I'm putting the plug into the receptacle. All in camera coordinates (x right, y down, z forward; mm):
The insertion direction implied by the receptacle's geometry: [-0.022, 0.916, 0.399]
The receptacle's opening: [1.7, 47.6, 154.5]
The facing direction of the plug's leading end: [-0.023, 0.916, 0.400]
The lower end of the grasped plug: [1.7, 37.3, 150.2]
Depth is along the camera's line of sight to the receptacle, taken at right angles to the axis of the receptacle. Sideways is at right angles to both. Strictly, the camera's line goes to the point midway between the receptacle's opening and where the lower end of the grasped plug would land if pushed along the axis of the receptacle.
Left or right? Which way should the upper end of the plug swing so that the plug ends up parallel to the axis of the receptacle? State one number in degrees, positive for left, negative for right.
0
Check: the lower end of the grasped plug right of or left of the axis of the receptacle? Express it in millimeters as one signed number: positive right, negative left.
-0.3
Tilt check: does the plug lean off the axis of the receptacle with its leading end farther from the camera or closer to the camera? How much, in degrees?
0°
